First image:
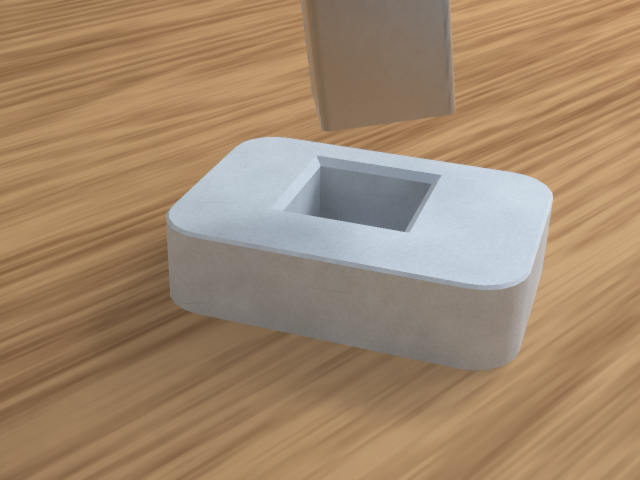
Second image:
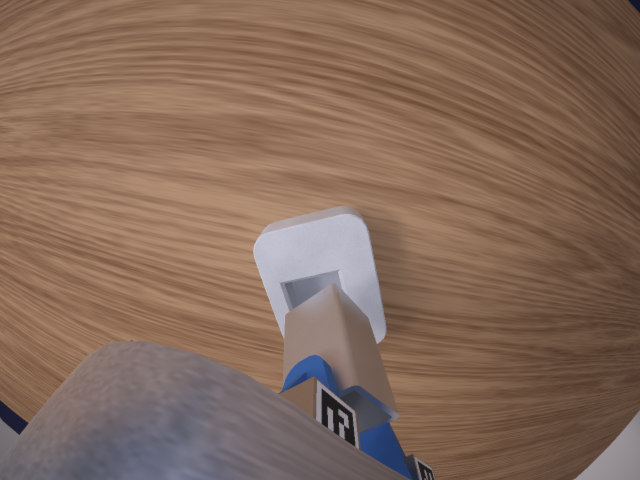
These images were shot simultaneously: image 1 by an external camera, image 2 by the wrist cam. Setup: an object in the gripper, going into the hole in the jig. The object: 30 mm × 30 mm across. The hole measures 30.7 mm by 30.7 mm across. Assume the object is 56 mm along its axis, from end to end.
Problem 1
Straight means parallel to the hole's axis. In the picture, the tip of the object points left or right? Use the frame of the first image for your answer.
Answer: right
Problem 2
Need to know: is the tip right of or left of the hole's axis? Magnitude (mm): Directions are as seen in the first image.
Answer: 4 mm right
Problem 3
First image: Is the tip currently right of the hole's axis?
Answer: Yes
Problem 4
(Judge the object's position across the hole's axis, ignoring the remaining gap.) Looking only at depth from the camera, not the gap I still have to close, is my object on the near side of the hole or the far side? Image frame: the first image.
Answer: It's on the near side.
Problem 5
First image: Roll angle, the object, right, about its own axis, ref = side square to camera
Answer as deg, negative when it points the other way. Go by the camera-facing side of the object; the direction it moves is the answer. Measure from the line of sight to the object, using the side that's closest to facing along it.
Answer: 6
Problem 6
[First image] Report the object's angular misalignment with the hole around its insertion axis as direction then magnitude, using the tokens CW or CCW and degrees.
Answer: CCW 24
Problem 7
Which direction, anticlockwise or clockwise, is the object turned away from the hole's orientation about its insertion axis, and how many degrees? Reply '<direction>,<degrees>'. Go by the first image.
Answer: anticlockwise,24
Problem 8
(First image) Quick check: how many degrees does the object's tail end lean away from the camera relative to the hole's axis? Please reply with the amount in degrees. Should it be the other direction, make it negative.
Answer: -1
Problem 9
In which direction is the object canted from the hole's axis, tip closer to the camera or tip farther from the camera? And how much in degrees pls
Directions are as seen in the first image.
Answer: 1 degree farther
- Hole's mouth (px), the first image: (359, 191)
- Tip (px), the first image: (380, 99)
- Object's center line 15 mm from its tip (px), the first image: (374, 36)
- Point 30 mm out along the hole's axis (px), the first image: (364, 77)
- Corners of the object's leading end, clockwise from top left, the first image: (310, 86), (431, 69), (457, 113), (322, 132)
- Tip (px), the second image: (327, 318)
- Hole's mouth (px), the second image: (317, 302)
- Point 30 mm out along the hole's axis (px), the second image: (316, 333)
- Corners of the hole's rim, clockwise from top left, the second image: (284, 285), (338, 273), (349, 318), (299, 329)
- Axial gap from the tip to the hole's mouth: 28 mm
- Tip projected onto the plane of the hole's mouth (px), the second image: (326, 291)
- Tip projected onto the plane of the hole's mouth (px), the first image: (374, 206)
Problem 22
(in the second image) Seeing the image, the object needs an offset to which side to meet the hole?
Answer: The left
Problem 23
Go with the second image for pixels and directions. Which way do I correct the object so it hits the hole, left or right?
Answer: left
